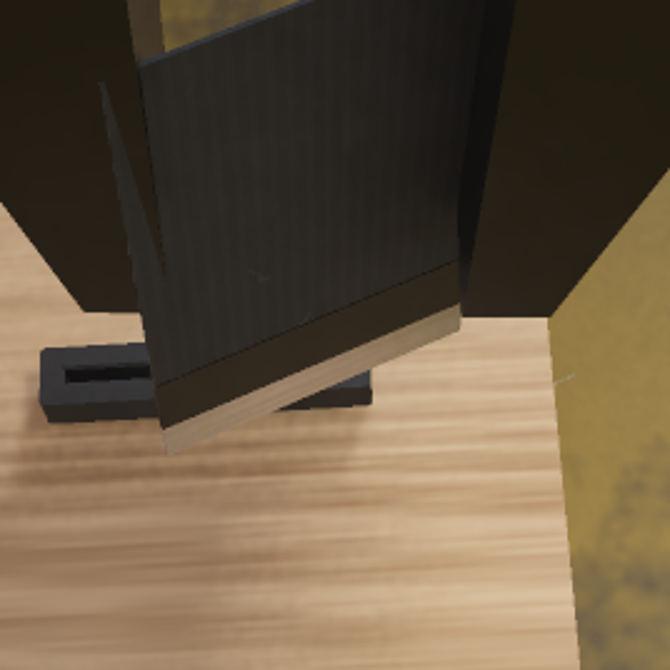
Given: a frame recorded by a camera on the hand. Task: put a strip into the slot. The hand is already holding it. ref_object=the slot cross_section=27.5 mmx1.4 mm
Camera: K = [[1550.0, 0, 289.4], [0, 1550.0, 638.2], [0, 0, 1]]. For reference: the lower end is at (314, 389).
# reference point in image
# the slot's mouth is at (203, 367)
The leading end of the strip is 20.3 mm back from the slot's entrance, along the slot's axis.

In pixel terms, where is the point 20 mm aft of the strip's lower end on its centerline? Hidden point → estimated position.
(313, 232)
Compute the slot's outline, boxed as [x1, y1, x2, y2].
[64, 352, 345, 381]
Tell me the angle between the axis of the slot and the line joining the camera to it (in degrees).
29
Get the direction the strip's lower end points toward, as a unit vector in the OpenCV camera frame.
[0.02, 0.40, 0.92]
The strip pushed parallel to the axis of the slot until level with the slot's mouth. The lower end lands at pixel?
(325, 490)
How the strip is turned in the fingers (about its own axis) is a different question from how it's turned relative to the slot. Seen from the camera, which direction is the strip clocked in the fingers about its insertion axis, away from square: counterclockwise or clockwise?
counterclockwise
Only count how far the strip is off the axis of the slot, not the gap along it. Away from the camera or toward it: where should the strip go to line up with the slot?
Away from it
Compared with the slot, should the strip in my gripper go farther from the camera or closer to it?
It should go farther from the camera.
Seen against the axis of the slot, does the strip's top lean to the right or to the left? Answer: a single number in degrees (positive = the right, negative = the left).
4
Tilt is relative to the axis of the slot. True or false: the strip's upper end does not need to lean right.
true
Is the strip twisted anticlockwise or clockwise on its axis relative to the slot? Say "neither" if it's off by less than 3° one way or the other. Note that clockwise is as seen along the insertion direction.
Anticlockwise
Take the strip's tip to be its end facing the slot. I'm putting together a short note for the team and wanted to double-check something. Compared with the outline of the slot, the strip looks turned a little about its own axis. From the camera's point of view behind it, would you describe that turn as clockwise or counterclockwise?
Counterclockwise
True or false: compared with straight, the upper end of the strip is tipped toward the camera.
False
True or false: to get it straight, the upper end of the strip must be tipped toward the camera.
True
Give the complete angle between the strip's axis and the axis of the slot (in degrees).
6
